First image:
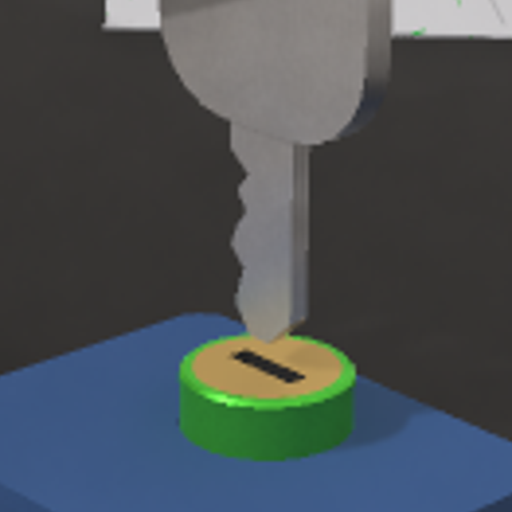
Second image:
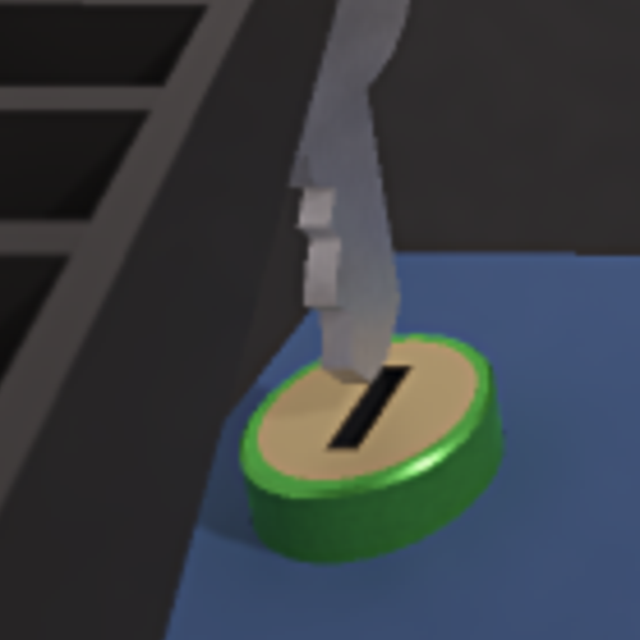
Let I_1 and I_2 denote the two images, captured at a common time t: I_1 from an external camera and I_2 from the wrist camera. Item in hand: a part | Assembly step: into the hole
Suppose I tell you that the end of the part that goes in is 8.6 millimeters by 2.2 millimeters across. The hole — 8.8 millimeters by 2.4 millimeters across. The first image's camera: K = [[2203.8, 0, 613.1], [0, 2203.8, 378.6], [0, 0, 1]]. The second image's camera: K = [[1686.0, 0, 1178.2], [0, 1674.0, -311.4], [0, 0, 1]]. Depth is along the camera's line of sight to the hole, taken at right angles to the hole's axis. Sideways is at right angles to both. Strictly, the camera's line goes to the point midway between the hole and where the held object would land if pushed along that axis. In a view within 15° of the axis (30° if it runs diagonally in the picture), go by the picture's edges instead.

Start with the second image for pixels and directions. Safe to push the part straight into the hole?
Yes. It's lined up and straight, so guide it straight in.
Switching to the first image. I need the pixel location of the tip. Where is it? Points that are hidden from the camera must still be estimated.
[267, 336]
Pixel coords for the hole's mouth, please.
[267, 366]
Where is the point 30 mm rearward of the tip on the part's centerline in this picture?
[270, 37]
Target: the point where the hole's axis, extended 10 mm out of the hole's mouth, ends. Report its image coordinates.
[269, 272]
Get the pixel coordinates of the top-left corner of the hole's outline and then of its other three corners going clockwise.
[227, 356], [245, 349], [308, 377], [290, 384]
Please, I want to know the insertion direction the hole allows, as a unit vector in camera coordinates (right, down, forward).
[-0.08, 0.91, 0.41]
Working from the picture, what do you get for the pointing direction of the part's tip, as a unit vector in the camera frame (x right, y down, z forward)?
[-0.08, 0.91, 0.41]
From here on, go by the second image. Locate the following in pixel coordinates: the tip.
[364, 371]
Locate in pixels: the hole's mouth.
[369, 407]
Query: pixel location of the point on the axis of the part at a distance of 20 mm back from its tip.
[323, 132]
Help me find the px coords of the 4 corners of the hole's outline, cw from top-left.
[381, 366], [412, 366], [357, 450], [323, 450]
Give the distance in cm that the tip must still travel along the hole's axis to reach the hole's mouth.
0.32 cm
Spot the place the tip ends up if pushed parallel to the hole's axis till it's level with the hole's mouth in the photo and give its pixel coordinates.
[371, 407]
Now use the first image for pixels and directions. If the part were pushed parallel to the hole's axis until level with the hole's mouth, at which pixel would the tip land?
[266, 366]
